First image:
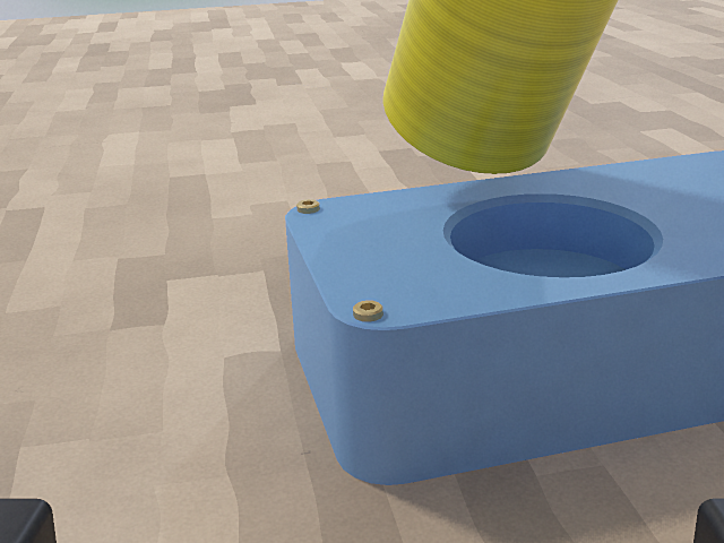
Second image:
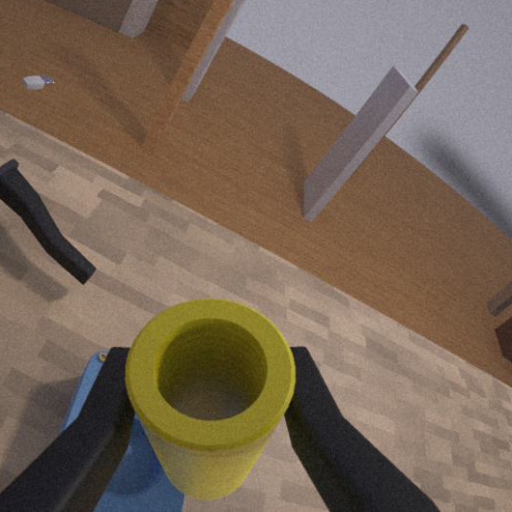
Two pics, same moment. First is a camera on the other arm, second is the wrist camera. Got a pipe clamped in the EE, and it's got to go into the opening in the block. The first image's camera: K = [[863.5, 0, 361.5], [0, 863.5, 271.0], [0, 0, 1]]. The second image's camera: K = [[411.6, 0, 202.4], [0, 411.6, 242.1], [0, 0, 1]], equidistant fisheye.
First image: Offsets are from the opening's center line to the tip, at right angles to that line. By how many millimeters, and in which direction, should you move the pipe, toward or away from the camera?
28.2 mm toward the camera
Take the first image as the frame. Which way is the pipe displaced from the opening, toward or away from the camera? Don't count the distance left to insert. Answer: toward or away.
away
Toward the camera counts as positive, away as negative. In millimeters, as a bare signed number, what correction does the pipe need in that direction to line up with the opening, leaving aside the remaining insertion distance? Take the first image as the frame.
28.2
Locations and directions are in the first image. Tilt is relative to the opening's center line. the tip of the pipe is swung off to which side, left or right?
left
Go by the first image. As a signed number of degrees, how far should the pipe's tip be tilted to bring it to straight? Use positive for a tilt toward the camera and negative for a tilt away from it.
+20°
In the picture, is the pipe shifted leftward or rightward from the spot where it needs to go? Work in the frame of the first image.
It's shifted leftward.
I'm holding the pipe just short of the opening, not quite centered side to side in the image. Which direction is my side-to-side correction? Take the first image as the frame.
Rightward.
